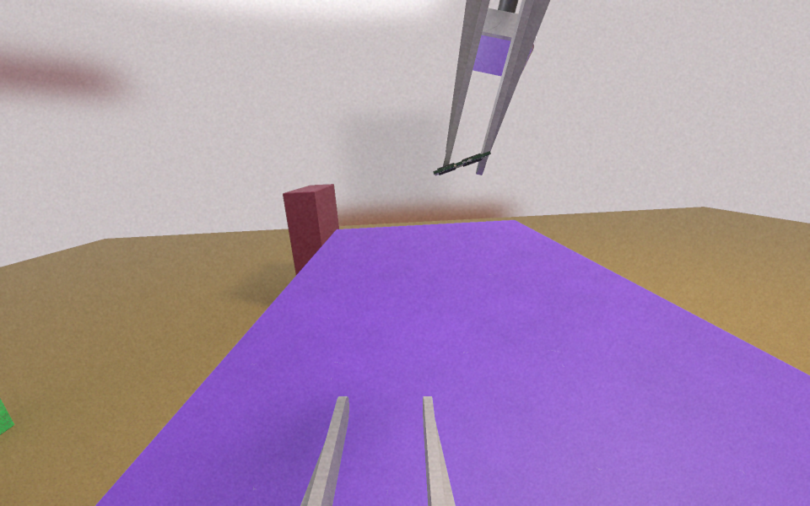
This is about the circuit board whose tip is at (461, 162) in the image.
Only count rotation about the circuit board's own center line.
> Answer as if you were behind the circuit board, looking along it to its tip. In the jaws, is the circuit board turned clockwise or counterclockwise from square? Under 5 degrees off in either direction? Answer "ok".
clockwise

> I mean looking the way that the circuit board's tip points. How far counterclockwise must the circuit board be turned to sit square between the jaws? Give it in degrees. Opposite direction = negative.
31.8
